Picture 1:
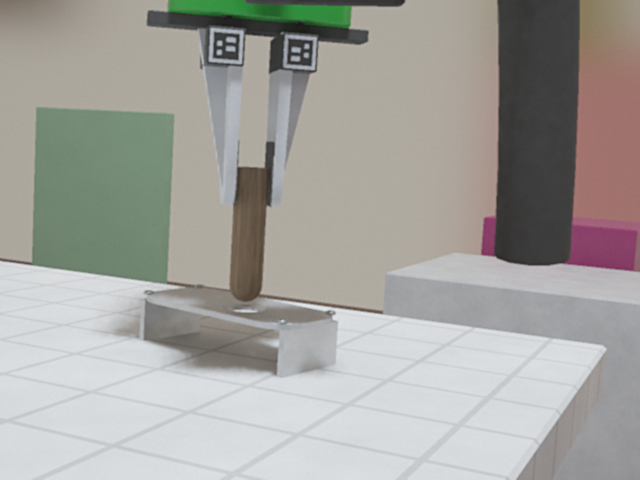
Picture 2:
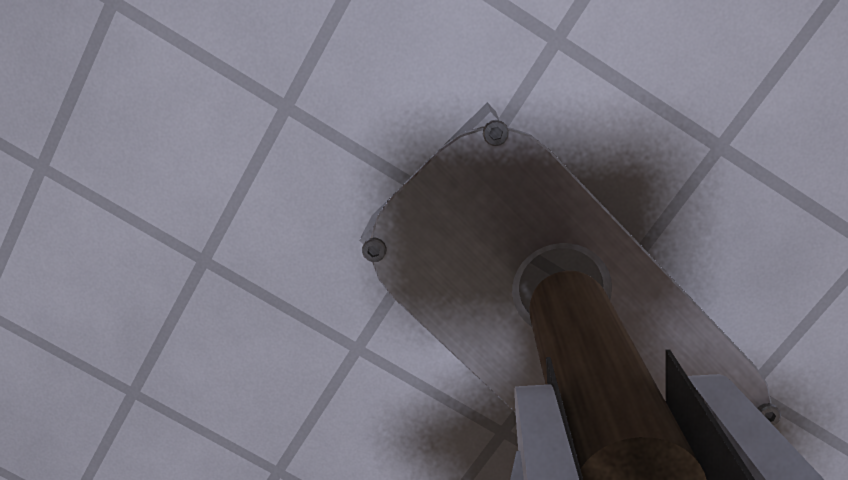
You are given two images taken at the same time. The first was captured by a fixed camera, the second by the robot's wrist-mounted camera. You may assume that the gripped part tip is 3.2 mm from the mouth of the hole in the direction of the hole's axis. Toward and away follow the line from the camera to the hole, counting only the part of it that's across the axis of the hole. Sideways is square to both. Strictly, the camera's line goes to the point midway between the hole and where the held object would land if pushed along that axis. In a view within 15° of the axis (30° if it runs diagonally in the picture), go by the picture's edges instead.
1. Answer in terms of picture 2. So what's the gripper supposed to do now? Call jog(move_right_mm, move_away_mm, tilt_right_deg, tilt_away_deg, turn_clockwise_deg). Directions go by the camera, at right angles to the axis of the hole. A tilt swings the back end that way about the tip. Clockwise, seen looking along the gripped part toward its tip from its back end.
jog(0.0, 0.0, 0, 0, 0)
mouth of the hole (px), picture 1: (244, 307)
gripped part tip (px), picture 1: (245, 301)
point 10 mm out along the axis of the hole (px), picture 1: (245, 287)
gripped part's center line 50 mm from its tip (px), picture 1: (250, 199)
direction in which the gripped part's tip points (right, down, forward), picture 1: [-0.06, 0.99, 0.10]
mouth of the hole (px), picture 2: (561, 290)
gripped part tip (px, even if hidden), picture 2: (563, 295)
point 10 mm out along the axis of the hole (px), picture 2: (568, 307)
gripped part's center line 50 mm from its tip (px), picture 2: (612, 424)
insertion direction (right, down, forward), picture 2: [0.06, -0.29, 0.95]
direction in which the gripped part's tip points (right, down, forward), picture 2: [0.06, -0.29, 0.95]
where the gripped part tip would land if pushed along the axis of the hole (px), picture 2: (561, 290)
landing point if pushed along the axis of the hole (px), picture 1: (244, 307)
